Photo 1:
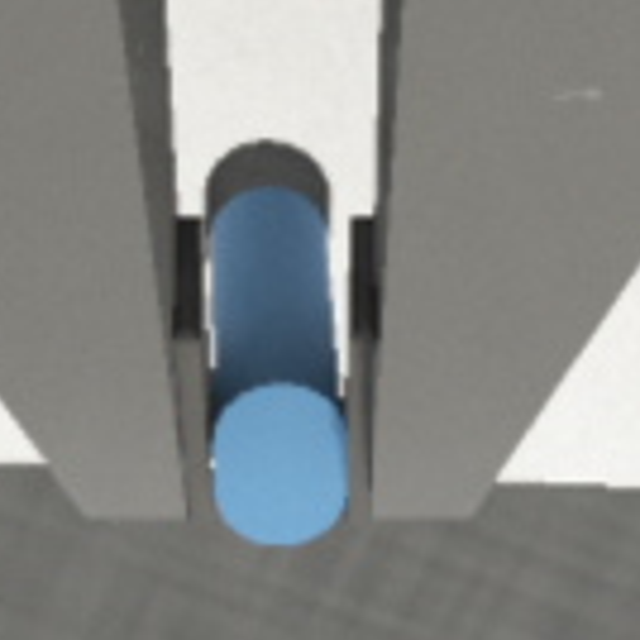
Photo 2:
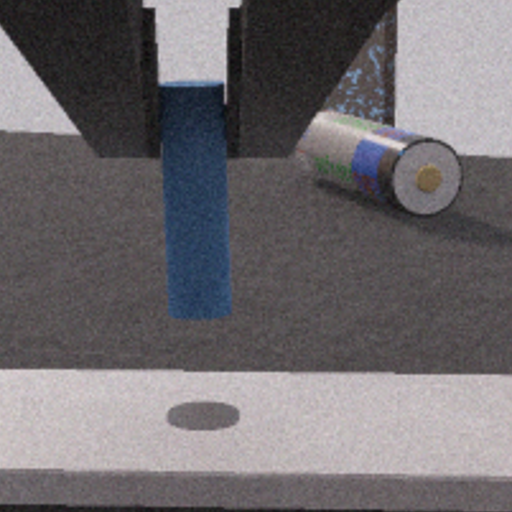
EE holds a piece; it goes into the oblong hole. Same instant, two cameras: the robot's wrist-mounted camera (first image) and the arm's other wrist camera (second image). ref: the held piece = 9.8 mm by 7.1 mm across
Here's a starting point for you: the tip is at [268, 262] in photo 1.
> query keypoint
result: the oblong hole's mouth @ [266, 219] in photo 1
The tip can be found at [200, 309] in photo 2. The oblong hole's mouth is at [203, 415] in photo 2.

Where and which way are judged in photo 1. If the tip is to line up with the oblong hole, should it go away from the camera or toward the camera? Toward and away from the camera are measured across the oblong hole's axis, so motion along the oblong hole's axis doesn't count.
Away
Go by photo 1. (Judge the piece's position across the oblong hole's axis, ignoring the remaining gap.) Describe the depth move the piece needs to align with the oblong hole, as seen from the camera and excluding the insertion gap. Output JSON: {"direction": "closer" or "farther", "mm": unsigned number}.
{"direction": "farther", "mm": 3.2}
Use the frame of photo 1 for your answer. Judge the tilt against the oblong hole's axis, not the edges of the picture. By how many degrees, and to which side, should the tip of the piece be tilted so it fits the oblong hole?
2° to the right
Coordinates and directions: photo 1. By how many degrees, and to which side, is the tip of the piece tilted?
2° to the left
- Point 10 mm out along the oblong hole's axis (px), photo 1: [264, 286]
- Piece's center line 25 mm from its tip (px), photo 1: [280, 463]
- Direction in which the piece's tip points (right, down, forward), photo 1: [-0.04, -0.54, 0.84]
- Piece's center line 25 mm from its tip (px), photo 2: [191, 85]
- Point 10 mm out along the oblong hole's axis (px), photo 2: [203, 331]
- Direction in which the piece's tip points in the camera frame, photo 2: [0.04, 0.98, 0.18]
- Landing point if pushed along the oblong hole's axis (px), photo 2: [200, 424]
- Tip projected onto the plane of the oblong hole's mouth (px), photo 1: [271, 173]
